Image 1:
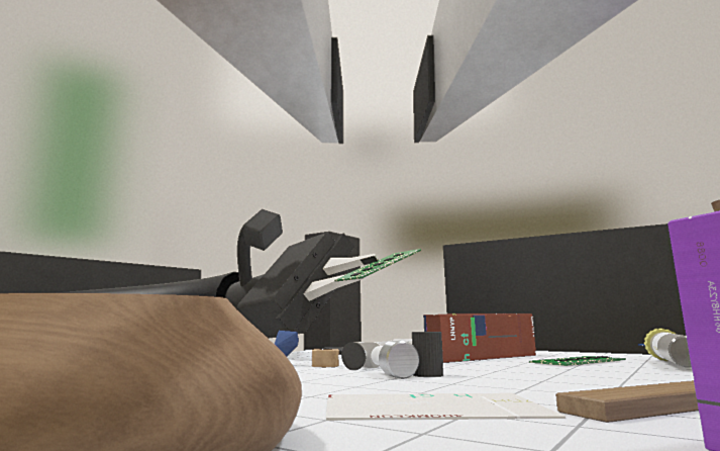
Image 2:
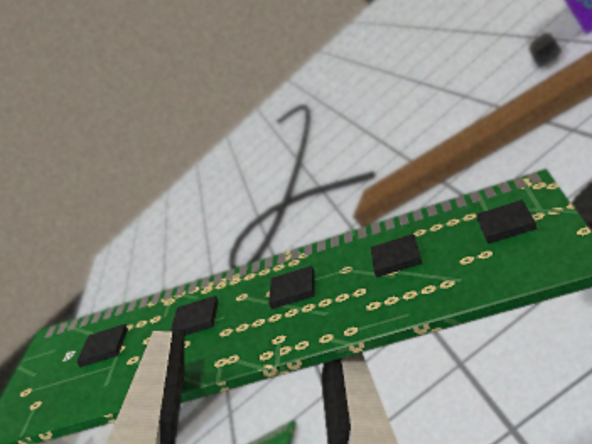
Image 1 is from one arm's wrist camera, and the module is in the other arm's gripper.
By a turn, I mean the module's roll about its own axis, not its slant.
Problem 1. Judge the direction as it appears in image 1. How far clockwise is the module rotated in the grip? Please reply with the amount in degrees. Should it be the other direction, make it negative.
24
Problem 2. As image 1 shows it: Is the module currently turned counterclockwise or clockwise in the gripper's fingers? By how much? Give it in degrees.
Clockwise, 24°
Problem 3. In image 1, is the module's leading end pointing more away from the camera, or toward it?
Toward
